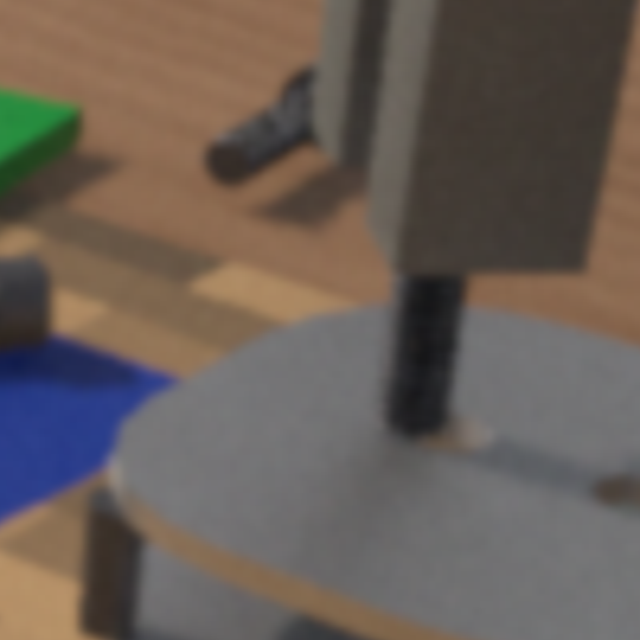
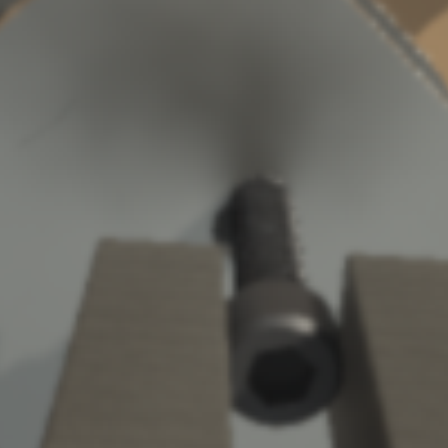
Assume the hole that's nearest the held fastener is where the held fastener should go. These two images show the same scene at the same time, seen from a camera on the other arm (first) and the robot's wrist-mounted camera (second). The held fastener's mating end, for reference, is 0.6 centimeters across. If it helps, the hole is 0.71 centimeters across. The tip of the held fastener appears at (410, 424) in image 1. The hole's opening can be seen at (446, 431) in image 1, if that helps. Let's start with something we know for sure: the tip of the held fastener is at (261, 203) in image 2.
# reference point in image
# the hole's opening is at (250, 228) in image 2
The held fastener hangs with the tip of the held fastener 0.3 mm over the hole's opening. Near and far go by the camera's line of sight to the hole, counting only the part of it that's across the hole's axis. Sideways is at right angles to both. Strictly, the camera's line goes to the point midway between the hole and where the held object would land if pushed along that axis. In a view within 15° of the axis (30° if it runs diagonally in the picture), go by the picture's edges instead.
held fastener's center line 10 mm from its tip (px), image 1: (425, 315)
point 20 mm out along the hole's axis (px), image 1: (474, 204)
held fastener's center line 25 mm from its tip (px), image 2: (279, 366)
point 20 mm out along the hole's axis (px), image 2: (275, 357)
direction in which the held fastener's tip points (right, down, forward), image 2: [-0.02, -0.28, 0.96]
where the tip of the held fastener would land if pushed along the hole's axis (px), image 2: (261, 201)
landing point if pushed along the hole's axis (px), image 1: (409, 427)

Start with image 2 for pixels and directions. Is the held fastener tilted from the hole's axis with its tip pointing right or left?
right

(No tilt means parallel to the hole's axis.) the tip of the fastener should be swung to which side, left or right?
left

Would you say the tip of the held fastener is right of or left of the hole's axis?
right

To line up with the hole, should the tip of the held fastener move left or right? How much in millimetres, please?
left, 1.4 mm

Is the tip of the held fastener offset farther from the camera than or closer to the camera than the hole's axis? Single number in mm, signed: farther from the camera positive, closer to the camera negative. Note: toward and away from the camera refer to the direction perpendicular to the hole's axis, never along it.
-2.4

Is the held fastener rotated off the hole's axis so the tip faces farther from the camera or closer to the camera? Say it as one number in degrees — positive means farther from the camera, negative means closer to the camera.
1

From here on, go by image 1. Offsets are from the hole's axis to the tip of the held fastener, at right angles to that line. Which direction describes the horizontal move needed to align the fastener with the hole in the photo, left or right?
Right
